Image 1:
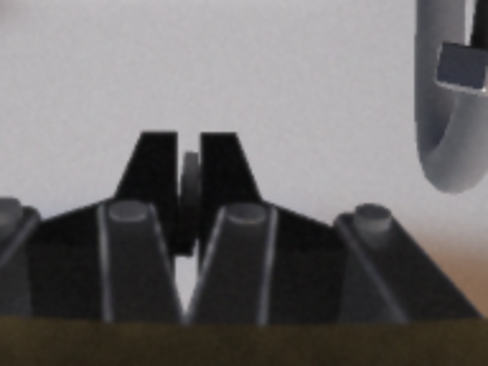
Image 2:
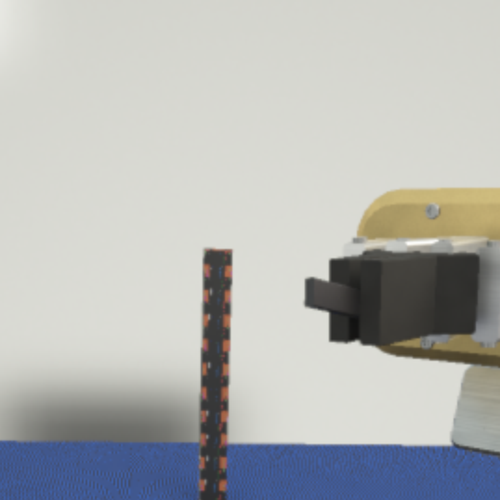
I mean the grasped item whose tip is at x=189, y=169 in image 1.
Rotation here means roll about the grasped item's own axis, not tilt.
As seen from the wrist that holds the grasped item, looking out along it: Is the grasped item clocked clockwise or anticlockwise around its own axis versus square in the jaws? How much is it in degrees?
Clockwise, 7°

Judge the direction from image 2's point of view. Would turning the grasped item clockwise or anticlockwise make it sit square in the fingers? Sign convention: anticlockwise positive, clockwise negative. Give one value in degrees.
-7

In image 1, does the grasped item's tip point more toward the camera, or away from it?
Away
